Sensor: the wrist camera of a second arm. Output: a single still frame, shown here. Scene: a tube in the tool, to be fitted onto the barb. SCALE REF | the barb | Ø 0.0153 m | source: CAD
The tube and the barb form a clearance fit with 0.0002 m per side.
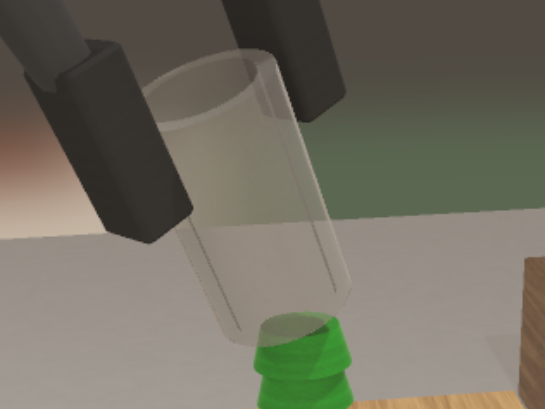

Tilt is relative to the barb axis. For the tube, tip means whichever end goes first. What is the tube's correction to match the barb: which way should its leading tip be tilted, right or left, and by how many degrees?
Left, 15.3 degrees

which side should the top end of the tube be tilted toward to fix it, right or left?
right

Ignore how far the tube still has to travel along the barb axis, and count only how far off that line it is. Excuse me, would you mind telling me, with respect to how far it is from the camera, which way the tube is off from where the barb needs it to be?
Too near the camera

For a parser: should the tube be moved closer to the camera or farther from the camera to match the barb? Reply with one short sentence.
It should be moved farther from the camera.

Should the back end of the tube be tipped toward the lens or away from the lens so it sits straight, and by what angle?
Away from the lens, 15.2°

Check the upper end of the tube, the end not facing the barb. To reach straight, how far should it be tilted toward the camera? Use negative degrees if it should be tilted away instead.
-15.2°

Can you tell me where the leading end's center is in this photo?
[285, 303]

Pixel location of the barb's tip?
[299, 324]

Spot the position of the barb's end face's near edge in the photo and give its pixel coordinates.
[301, 337]

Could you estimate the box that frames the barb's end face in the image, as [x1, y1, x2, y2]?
[260, 311, 338, 337]

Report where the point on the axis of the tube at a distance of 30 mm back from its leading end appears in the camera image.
[205, 105]

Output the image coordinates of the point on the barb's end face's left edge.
[260, 326]

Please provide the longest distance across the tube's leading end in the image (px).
138 px

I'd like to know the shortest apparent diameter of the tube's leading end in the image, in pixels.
73 px

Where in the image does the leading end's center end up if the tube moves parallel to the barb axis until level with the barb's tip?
[287, 328]

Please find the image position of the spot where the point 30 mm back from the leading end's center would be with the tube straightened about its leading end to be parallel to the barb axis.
[266, 78]
